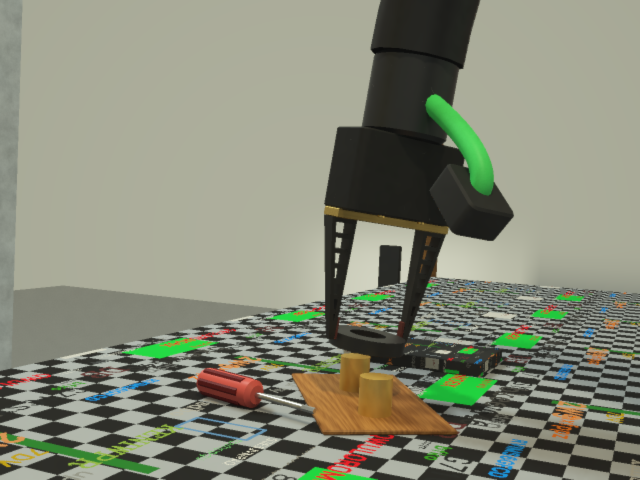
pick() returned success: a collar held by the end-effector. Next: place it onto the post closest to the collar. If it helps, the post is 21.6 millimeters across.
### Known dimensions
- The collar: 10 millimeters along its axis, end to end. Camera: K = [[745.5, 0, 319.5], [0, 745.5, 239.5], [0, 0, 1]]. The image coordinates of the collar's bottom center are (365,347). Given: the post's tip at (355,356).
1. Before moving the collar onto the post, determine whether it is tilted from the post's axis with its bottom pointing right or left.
Left
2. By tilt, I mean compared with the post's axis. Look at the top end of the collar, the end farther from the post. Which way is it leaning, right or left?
Right
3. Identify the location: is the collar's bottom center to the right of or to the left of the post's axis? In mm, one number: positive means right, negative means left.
6.9
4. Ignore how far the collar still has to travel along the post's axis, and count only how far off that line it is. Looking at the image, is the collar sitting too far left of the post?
No
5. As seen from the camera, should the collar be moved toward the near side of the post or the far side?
far
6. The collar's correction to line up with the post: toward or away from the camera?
Away
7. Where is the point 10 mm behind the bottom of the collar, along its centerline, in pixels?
(368,334)
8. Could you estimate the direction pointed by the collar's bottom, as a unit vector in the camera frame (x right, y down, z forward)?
[-0.17, 0.98, 0.06]
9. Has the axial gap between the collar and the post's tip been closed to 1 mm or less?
No
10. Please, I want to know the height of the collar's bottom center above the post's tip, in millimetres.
9.3
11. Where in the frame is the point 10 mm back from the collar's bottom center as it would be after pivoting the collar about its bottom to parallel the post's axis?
(366,333)
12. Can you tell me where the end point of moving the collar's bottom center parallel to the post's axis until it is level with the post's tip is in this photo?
(364,360)
